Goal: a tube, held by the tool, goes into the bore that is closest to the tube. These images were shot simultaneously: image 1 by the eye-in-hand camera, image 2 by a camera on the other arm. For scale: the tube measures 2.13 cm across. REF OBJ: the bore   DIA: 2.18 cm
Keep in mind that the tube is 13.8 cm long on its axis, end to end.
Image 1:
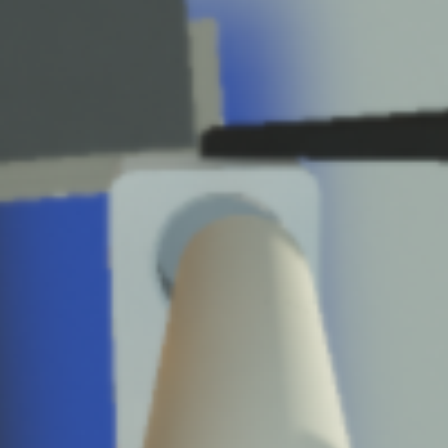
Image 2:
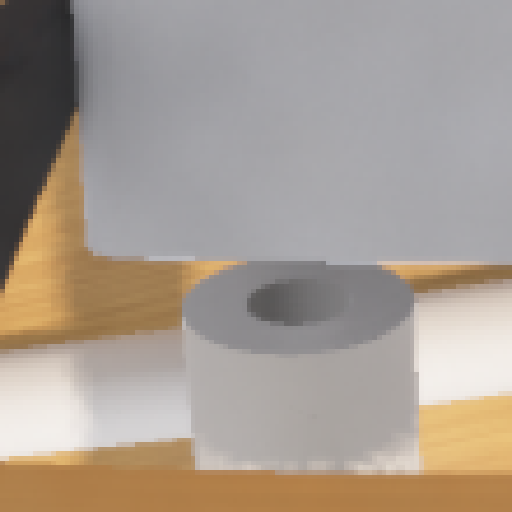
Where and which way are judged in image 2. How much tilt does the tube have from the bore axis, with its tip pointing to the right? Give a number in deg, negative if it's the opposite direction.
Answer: -1
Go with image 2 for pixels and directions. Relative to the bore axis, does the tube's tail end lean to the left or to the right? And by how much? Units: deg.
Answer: 1 deg right
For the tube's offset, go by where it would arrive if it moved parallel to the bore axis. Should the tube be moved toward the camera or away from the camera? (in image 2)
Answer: away from the camera
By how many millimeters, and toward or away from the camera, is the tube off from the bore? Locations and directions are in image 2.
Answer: 2.8 mm toward the camera.
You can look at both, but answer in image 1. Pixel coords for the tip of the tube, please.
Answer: (243, 280)
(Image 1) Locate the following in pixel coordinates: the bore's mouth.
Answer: (223, 263)
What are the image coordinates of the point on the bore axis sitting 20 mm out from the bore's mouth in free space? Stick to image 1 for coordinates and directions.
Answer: (230, 285)
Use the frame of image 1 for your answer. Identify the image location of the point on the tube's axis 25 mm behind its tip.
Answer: (243, 313)
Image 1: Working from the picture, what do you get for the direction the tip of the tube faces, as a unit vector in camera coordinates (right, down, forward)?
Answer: [-0.01, -0.35, 0.94]
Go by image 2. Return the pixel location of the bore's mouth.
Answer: (284, 200)
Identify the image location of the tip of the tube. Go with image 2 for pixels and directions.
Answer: (298, 301)
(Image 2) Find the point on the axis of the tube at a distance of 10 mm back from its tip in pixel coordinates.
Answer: (303, 397)
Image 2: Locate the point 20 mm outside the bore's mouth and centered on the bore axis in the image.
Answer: (291, 400)
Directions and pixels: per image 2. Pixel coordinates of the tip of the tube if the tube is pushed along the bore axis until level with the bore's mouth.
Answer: (295, 210)
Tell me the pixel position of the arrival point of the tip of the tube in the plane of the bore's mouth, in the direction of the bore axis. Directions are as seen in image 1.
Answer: (239, 270)
